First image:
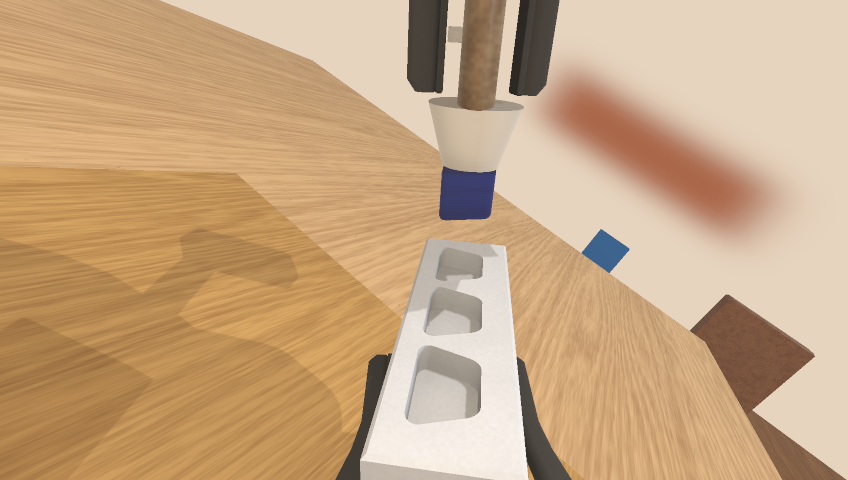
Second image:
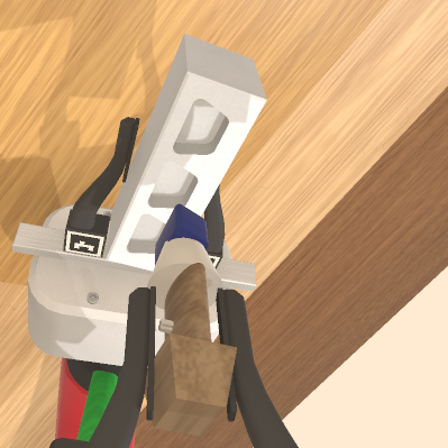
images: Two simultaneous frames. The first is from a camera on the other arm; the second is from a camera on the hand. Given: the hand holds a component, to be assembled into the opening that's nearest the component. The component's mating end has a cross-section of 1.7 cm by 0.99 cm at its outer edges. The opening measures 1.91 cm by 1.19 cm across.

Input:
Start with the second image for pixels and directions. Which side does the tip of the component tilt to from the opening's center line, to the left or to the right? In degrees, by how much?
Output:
0.0 deg
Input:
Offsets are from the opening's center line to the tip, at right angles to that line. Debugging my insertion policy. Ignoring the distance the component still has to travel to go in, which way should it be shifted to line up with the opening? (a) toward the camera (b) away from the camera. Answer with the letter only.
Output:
b
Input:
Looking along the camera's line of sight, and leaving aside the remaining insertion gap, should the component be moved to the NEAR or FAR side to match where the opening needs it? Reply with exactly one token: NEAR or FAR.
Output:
FAR
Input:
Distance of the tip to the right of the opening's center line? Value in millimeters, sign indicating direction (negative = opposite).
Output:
2.0
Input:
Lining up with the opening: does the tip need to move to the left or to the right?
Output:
Left
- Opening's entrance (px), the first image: (454, 311)
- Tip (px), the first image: (465, 207)
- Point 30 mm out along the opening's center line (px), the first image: (467, 177)
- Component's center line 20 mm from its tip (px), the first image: (475, 105)
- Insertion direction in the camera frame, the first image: [-0.05, 0.90, 0.43]
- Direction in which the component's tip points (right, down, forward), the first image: [-0.05, 0.90, 0.43]
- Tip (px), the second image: (182, 229)
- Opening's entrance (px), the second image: (174, 188)
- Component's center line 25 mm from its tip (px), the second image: (185, 305)
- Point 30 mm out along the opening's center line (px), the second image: (175, 260)
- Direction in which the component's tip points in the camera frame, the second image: [-0.01, -0.62, 0.79]
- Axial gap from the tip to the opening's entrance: 22.4 mm
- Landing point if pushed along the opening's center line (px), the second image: (180, 178)
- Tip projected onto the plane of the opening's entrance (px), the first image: (457, 300)
